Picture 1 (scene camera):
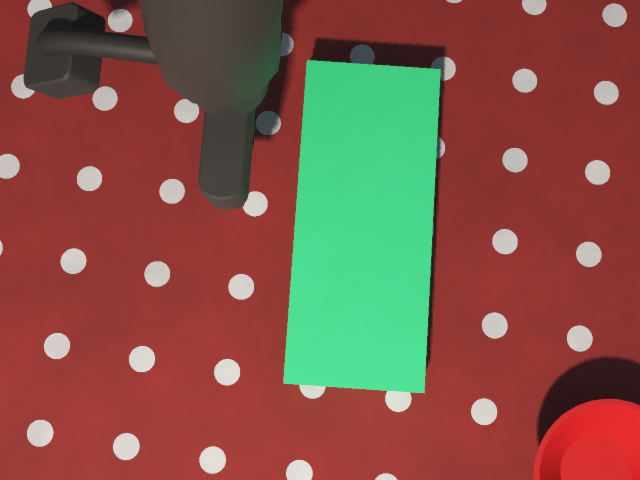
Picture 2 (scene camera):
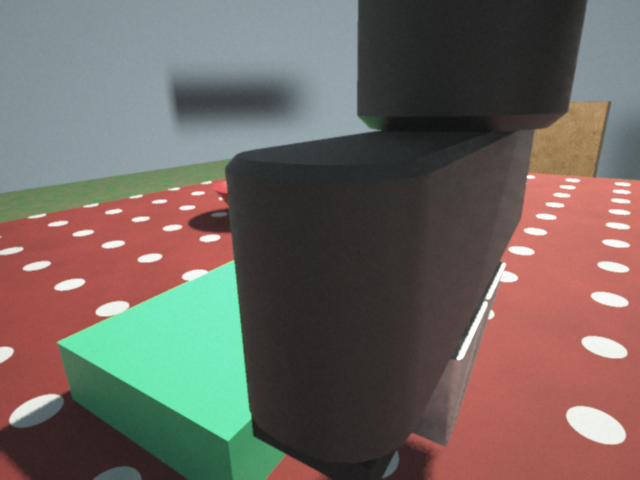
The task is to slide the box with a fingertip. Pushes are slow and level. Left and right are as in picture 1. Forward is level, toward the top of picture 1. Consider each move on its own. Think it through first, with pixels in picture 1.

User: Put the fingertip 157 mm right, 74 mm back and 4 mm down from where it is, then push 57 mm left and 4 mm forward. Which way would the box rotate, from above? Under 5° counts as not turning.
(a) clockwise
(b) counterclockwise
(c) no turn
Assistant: Center of mass: [362, 225]
Path: [475, 233] to [390, 227]
The line of the push goes through the center of mass.
That leaves almost no lever to turn it.
Answer: c

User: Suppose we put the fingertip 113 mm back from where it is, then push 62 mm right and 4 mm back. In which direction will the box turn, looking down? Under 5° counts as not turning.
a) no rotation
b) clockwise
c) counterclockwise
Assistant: Center of mass: [362, 225]
Path: [242, 289] to [335, 296]
Looking along the push, its line passes 49 mm right of the center of mass.
Pushing on the right turns it counterclockwise.
Answer: c

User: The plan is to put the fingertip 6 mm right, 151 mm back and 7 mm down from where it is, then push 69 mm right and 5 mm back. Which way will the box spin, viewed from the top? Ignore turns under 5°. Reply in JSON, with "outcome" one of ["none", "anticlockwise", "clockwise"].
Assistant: Center of mass: [362, 225]
Path: [250, 348] to [353, 355]
Looking along the push, its line passes 87 mm right of the center of mass.
Pushing on the right turns it counterclockwise.
Answer: {"outcome": "anticlockwise"}

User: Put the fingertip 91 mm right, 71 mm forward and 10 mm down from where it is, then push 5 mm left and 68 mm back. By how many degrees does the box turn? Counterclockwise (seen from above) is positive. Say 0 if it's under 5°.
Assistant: Center of mass: [362, 225]
Path: [375, 30] to [369, 124]
Looking along the push, its line passes 1 mm left of the center of mass.
That leaves almost no lever to turn it.
Answer: 0

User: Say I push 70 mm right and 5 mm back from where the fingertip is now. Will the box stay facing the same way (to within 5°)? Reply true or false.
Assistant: Center of mass: [362, 225]
Path: [243, 124] to [346, 131]
Looking along the push, its line passes 63 mm left of the center of mass.
Pushing on the left turns it clockwise.
Answer: false

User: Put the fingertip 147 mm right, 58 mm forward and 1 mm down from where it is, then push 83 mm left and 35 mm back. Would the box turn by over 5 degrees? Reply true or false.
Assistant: Center of mass: [362, 225]
Path: [456, 43] to [337, 91]
Looking along the push, its line passes 92 mm right of the center of mass.
Pushing on the right turns it counterclockwise.
Answer: true

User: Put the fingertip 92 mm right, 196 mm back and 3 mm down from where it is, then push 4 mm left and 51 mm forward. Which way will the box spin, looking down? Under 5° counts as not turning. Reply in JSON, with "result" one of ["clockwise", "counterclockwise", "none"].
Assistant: Center of mass: [362, 225]
Path: [380, 417] to [373, 339]
The line of the push goes through the center of mass.
That leaves almost no lever to turn it.
Answer: {"result": "none"}
